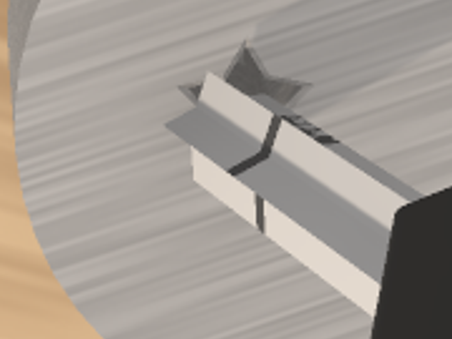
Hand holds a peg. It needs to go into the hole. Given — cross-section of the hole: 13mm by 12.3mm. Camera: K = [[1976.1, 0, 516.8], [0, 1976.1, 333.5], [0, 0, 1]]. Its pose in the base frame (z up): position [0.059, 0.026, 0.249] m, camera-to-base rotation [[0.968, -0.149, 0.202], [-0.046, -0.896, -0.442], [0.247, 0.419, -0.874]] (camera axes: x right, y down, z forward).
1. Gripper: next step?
Swing the peg's tail end 17° left and 5° closer to the camera, pivoting on its tip. Roll it 10° clockwise, as seen from its tail end. Move the peg 4 mm right. Then push it straight in.
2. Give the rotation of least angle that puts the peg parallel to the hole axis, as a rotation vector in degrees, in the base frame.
[-1, -18, 0]
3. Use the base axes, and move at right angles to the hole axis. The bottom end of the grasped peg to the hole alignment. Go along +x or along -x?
+x
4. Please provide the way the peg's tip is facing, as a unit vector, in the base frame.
[-0.30, 0.02, -0.95]
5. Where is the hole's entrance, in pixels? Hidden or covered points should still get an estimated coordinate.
(246, 106)
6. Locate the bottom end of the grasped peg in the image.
(217, 126)
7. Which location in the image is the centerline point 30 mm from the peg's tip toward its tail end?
(343, 214)
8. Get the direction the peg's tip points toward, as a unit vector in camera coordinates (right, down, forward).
[-0.53, -0.37, 0.76]
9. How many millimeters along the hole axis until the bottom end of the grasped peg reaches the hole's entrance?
4 mm
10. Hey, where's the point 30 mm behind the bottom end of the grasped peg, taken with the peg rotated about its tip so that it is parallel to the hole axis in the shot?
(253, 227)
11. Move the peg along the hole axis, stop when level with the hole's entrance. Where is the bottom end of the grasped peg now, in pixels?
(213, 114)
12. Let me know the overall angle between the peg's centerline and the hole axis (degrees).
18°
